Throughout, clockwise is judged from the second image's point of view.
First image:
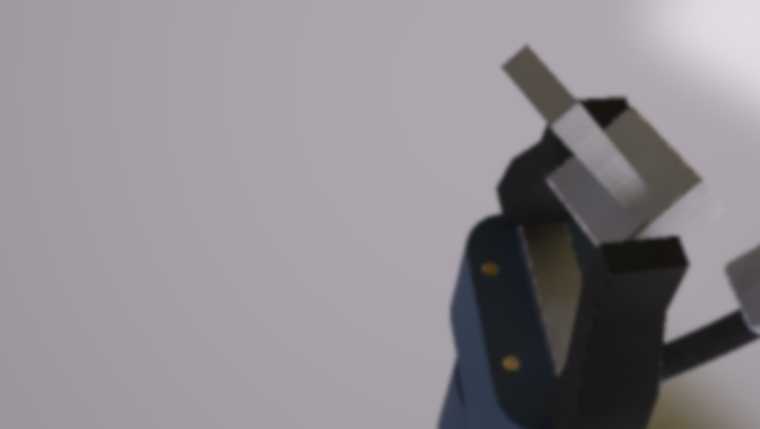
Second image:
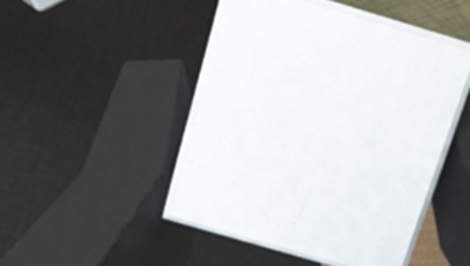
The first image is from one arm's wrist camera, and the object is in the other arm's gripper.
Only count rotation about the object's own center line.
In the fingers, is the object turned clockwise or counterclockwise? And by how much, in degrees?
18° clockwise
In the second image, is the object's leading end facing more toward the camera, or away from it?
Away
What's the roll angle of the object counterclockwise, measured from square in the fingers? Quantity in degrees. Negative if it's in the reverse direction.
-18
